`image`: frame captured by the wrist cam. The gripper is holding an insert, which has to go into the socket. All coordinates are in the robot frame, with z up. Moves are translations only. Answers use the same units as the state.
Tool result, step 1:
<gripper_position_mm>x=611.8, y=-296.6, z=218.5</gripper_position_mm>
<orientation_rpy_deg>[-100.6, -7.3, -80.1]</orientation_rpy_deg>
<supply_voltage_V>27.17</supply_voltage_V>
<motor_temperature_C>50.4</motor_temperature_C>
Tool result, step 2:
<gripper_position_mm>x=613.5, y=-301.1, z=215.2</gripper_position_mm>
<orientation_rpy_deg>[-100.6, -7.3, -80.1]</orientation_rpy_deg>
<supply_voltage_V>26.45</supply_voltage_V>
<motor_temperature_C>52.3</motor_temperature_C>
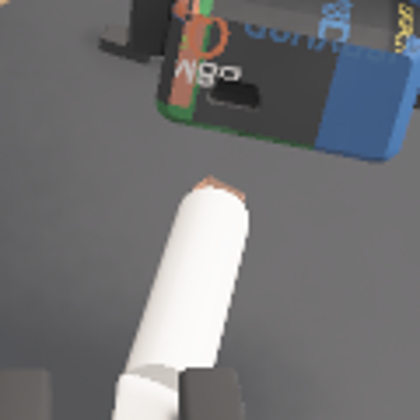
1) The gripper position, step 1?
x=611.8, y=-296.6, z=218.5
